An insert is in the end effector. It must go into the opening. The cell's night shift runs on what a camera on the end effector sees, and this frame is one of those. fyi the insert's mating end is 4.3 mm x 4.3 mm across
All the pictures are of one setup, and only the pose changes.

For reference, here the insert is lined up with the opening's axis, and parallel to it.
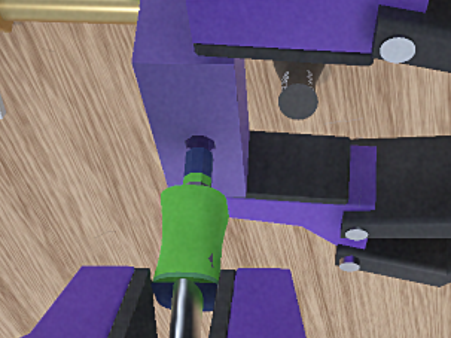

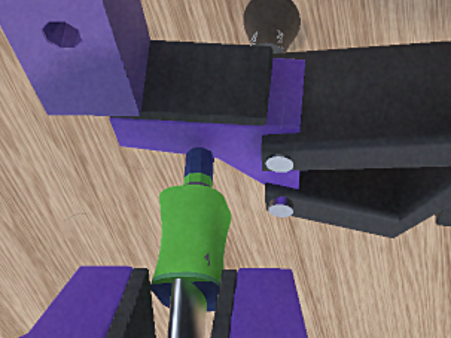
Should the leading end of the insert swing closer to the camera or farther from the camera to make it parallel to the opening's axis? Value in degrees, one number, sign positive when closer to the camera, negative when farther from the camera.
0
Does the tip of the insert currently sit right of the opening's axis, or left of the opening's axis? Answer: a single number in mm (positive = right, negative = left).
22
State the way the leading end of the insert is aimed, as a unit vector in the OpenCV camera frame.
[0.00, -0.91, 0.41]

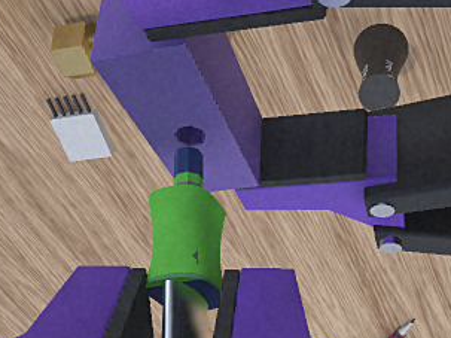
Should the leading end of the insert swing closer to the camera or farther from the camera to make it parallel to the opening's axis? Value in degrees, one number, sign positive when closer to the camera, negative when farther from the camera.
-1
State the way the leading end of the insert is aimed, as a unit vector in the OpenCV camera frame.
[-0.05, -0.91, 0.40]

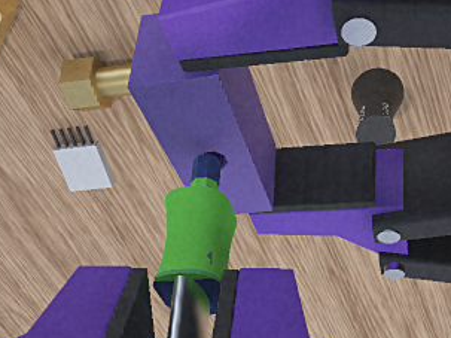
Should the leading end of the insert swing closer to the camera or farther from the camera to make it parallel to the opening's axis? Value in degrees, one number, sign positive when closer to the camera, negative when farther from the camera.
0
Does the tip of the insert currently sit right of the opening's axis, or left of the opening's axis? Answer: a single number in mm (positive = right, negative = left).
-1
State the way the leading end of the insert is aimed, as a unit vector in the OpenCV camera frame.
[0.03, -0.88, 0.48]

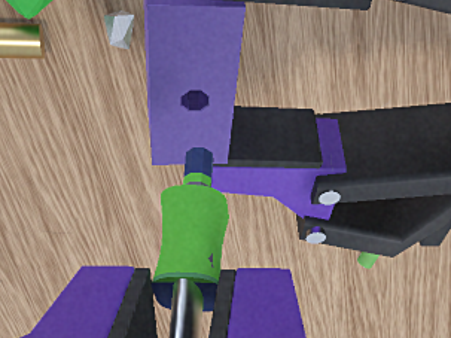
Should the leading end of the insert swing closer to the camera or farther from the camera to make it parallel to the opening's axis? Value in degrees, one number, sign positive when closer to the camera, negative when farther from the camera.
-5
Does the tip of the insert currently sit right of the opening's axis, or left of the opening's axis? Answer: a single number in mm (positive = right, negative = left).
0
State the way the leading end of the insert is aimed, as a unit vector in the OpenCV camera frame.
[0.01, -0.91, 0.41]

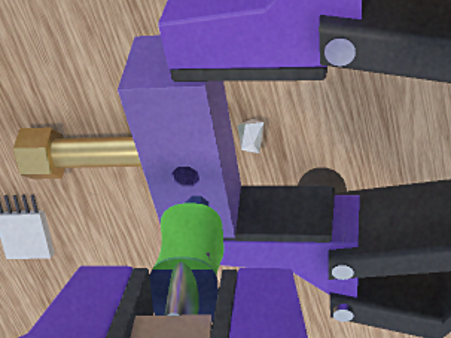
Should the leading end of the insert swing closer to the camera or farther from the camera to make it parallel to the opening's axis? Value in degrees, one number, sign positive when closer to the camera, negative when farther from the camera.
13
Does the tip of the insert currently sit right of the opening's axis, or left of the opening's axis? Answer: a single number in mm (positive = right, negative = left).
3
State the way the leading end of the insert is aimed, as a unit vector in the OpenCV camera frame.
[-0.04, -0.62, 0.78]

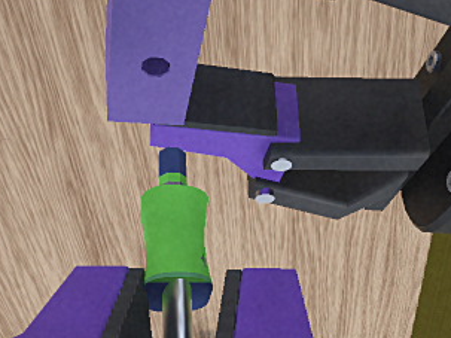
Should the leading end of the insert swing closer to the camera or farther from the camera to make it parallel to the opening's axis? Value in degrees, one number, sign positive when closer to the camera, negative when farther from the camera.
3
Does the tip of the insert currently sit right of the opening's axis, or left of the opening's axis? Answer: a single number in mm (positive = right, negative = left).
2
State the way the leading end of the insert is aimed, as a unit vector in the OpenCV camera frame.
[-0.10, -0.91, 0.40]

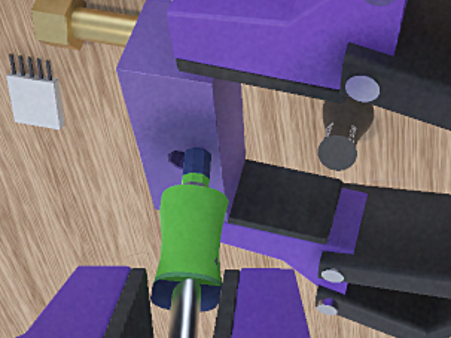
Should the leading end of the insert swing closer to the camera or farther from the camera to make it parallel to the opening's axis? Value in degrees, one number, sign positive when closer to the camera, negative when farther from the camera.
-1
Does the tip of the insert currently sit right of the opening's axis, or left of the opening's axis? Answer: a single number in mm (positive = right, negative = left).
2
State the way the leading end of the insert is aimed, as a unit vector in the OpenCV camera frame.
[0.01, -0.91, 0.41]
